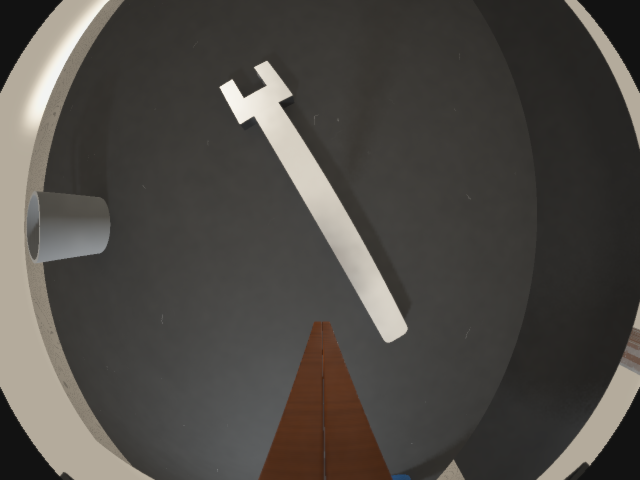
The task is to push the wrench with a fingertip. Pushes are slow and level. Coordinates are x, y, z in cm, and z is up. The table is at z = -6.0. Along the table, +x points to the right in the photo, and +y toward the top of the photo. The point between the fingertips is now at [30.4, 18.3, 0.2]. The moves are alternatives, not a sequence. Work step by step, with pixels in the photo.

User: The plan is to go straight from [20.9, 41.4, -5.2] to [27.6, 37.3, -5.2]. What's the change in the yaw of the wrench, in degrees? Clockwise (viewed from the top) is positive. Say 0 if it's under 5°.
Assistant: Center of mass: [309, 180]
Path: [227, 58] to [289, 78]
Looking along the push, its line passes 7.4 cm left of the center of mass.
Pushing on the left turns it clockwise.
Answer: 9

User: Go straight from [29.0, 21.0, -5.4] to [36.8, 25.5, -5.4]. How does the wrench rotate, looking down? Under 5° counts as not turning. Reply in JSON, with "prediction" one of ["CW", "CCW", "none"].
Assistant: Center of mass: [309, 180]
Path: [303, 264] to [401, 207]
Looking along the push, its line passes 5.4 cm right of the center of mass.
Pushing on the right turns it counterclockwise.
Answer: {"prediction": "CCW"}

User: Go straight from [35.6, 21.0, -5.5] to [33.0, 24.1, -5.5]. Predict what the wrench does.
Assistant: Center of mass: [309, 180]
Path: [386, 263] to [354, 224]
Looking along the push, its line passes 0.5 cm right of the center of mass.
The fingertip meets that side 80° from head-on, so it slides along it, and the force ends up near the center of mass.
Answer: It slides along with almost no turn.

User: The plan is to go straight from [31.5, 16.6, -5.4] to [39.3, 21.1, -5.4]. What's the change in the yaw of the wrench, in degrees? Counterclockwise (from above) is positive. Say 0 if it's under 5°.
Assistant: Center of mass: [309, 180]
Path: [335, 316] to [427, 260]
Looking along the push, its line passes 10.5 cm right of the center of mass.
Pushing on the right turns it counterclockwise.
Answer: 23

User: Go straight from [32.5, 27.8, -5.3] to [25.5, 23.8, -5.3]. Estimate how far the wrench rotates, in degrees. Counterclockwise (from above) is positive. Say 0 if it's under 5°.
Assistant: Center of mass: [309, 180]
Path: [348, 176] to [258, 229]
Looking along the push, its line passes 1.3 cm left of the center of mass.
Pushing on the left turns it clockwise.
Answer: -30

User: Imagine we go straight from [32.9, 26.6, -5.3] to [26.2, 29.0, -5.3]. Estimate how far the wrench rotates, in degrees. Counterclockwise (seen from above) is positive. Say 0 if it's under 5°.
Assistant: Center of mass: [309, 180]
Path: [353, 192] to [267, 162]
Looking along the push, its line passes 0.3 cm right of the center of mass.
That leaves almost no lever to turn it.
Answer: 0
